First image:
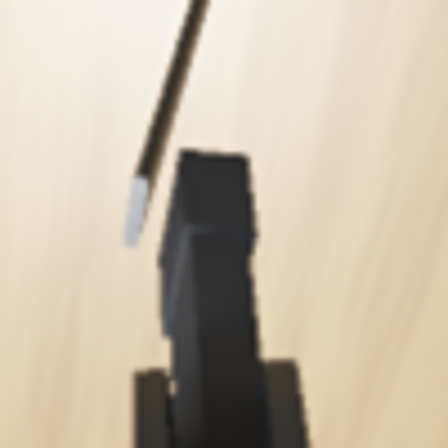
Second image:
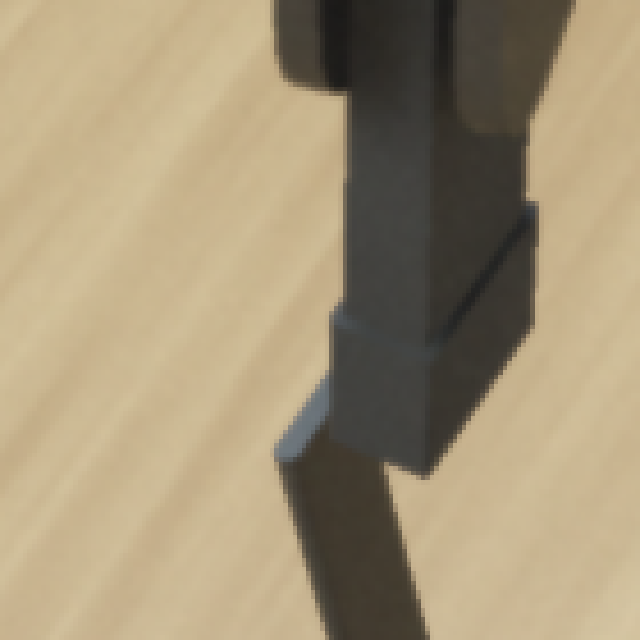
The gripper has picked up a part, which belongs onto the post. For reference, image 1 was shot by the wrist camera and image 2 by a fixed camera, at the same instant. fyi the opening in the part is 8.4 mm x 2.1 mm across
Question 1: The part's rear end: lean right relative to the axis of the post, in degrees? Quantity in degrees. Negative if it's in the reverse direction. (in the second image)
+9
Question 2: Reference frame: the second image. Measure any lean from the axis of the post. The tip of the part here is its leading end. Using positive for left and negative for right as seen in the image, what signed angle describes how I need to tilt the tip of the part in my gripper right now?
-9°
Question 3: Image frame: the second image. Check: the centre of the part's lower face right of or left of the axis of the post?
Right
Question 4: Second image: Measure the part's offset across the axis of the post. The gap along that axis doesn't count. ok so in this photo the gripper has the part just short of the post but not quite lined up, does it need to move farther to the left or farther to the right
farther to the left
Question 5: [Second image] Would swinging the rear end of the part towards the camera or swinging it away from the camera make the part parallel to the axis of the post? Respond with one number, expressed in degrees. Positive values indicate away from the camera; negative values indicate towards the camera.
+8
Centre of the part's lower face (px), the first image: (202, 206)
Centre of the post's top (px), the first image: (135, 213)
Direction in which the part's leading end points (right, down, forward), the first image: [-0.04, -0.71, 0.70]
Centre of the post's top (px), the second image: (316, 408)
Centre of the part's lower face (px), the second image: (432, 382)
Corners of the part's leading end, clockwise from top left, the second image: (437, 283), (536, 326), (427, 485), (325, 440)
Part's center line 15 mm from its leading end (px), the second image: (437, 195)
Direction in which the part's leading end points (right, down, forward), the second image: [-0.15, 0.57, 0.81]
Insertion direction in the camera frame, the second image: [0.04, 0.64, 0.77]
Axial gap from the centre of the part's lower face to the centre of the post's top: 1 mm
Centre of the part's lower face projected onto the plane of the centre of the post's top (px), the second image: (435, 394)
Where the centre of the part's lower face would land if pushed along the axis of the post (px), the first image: (204, 200)
